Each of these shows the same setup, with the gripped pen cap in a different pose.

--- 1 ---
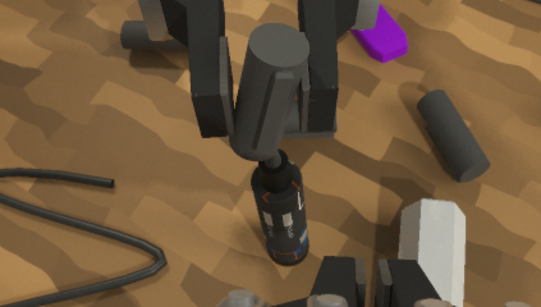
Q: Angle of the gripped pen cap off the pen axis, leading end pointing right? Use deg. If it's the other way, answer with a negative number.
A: -15
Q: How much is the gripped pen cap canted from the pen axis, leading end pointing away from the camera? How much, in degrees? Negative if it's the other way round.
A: -2
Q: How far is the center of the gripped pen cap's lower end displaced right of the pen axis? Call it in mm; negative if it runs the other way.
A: -4.5
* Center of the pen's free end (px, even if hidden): [270, 147]
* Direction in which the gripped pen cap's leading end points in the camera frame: [-0.22, 0.47, 0.86]

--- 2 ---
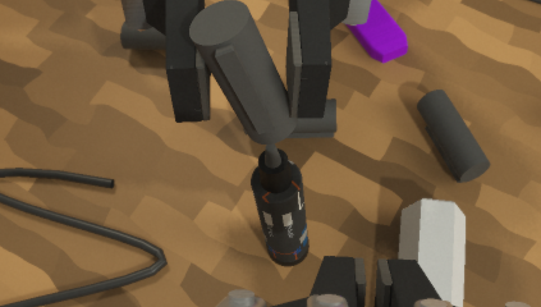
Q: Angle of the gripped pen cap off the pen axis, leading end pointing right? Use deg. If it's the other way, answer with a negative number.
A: +12
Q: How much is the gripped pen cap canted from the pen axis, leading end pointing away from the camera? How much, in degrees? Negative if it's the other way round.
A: -6
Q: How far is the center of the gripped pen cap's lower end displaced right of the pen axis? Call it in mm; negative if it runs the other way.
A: +1.6
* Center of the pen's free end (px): [270, 147]
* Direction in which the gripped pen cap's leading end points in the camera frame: [0.26, 0.46, 0.85]

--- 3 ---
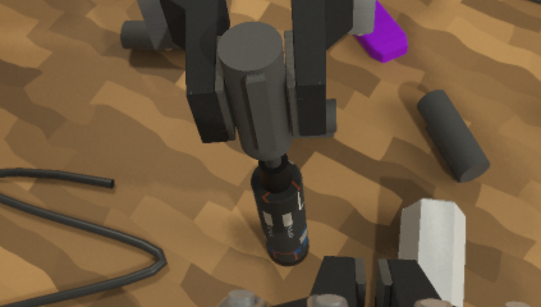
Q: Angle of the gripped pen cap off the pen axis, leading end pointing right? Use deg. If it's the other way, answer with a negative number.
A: 0
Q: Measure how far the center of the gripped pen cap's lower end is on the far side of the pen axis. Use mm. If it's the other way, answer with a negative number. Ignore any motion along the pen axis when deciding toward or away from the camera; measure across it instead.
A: -2.6
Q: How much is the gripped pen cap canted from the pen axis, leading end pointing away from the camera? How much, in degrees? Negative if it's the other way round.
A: 0
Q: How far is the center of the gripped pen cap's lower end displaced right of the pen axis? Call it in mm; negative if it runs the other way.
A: -0.8
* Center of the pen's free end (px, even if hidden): [270, 147]
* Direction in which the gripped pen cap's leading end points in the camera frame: [0.04, 0.41, 0.91]

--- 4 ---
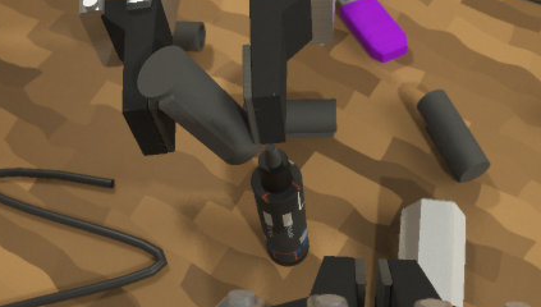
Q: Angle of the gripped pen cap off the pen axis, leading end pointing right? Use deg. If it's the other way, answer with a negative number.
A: +22
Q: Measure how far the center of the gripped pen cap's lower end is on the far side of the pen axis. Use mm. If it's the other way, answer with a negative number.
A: +2.0
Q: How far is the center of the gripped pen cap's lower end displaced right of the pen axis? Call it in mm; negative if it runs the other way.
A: -8.2
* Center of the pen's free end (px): [270, 147]
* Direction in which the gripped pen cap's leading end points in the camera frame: [0.41, 0.34, 0.85]

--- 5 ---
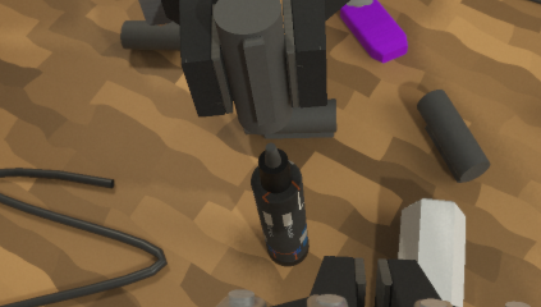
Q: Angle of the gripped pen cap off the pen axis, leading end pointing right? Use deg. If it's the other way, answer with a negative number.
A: 0
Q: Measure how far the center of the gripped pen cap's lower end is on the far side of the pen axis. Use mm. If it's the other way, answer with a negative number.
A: 0.0
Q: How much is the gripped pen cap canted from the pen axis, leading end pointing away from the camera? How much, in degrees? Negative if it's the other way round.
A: 0
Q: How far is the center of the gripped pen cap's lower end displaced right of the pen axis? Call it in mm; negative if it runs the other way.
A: 0.0
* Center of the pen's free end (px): [270, 147]
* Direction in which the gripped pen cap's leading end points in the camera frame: [0.04, 0.41, 0.91]

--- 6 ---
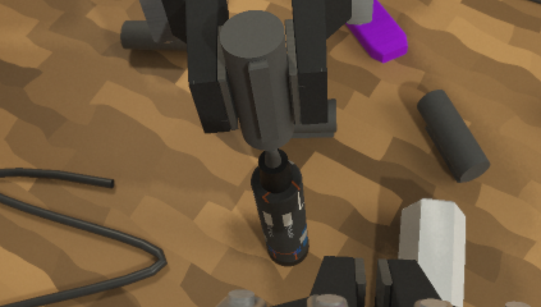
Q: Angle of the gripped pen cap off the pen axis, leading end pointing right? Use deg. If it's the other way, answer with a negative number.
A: 0
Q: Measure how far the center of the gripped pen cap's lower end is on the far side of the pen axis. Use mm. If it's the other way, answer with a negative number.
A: 0.0
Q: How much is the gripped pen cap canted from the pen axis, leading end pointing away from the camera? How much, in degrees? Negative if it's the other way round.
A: 0
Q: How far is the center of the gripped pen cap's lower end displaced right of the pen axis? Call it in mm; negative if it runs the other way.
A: +0.1
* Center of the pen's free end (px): [270, 147]
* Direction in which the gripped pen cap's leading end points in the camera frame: [0.04, 0.41, 0.91]

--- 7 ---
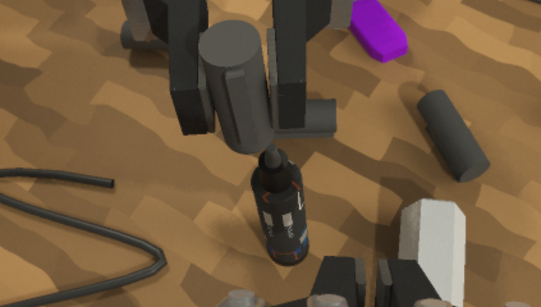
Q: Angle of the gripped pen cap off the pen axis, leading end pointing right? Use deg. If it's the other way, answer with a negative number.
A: 0
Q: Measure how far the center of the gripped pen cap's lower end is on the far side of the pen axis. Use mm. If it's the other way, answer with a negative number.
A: +2.8
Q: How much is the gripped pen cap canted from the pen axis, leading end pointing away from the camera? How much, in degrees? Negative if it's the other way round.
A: 0
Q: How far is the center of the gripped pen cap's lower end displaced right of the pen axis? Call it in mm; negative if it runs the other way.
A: -5.5
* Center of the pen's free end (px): [270, 147]
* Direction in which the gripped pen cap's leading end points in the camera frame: [0.04, 0.41, 0.91]

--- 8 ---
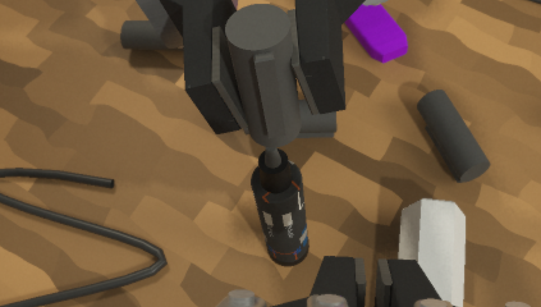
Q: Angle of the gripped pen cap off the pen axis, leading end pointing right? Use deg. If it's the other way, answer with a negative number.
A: +1
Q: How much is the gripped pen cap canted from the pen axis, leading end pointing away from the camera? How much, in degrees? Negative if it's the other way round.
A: -2
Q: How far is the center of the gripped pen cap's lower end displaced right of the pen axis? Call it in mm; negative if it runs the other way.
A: +2.2
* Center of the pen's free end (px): [270, 147]
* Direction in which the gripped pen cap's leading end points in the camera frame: [0.05, 0.43, 0.90]
